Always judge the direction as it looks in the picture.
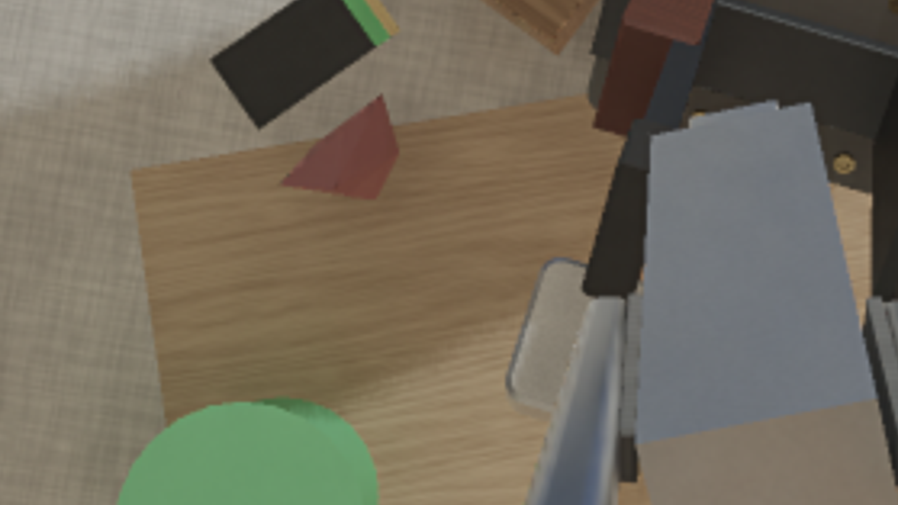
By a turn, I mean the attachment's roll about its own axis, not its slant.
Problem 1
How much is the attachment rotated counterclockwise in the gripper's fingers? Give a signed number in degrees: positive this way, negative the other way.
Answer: 13
